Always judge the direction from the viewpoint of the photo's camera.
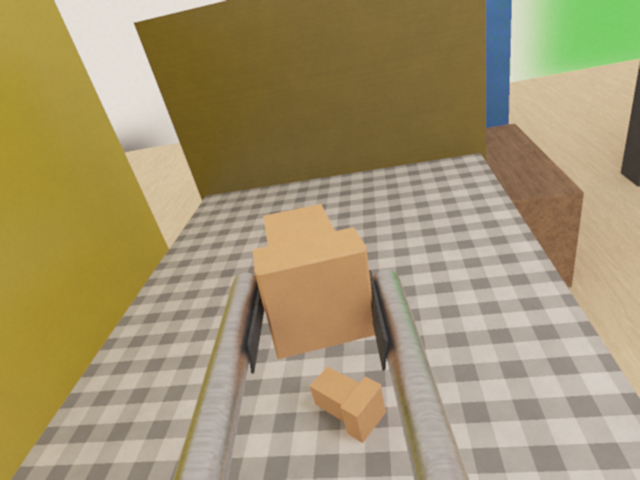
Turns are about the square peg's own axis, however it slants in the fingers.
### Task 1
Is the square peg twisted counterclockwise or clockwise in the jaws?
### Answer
counterclockwise
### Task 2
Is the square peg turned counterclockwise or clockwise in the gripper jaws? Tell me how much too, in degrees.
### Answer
counterclockwise, 8°
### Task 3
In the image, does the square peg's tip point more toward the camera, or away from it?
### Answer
away
